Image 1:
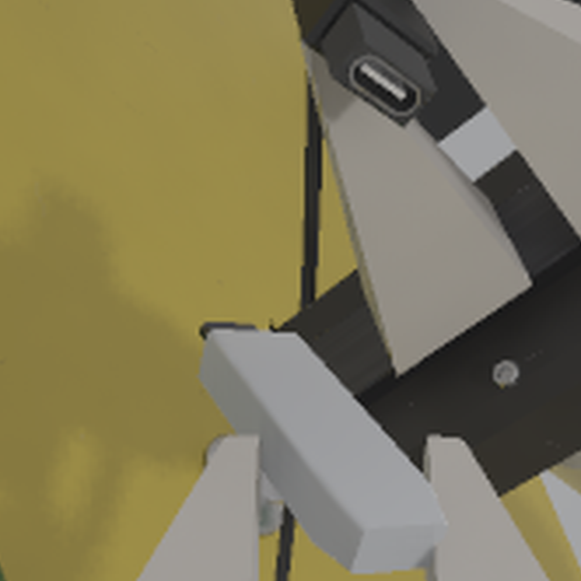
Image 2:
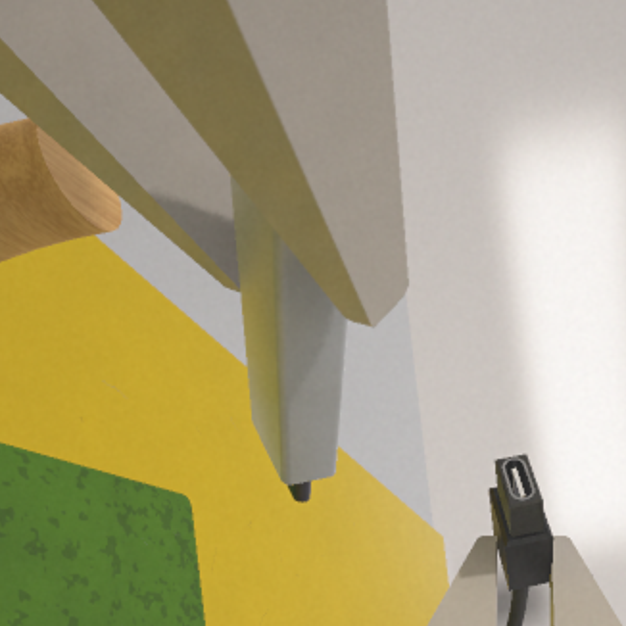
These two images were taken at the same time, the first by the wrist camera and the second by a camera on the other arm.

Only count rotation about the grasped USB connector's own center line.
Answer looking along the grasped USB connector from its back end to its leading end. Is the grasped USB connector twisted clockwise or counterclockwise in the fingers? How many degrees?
clockwise, 15.8 degrees

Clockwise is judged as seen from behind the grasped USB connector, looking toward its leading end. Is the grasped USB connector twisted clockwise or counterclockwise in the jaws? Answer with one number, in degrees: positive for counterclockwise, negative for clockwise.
-15.8

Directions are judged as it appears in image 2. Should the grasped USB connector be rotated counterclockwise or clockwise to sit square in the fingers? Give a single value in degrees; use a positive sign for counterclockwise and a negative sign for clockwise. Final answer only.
15.8

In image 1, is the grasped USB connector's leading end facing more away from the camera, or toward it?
away
